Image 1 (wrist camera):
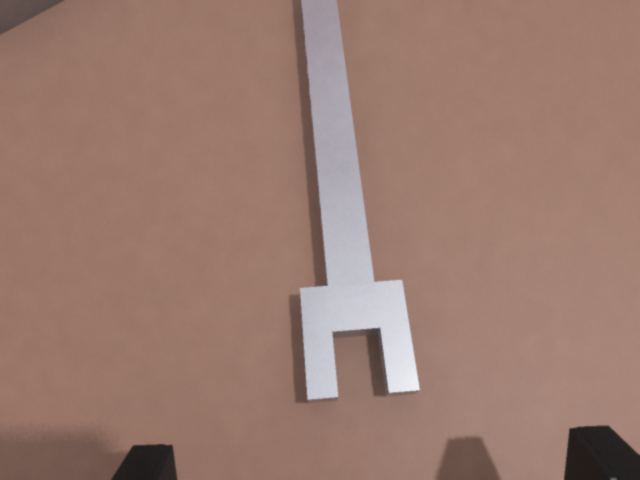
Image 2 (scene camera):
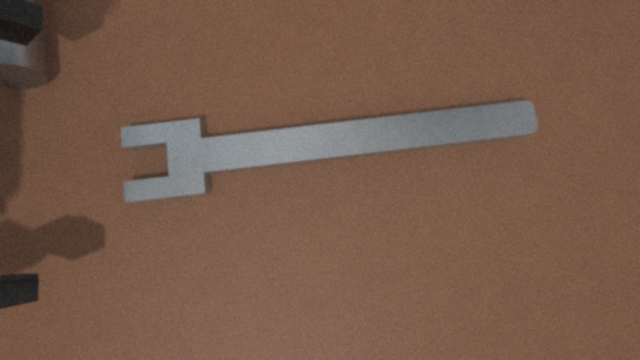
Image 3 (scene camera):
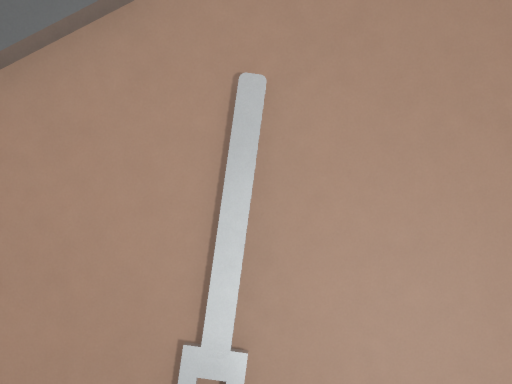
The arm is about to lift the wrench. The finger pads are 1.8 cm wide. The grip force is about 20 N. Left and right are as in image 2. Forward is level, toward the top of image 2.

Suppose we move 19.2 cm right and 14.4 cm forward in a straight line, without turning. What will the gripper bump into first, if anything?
Nothing
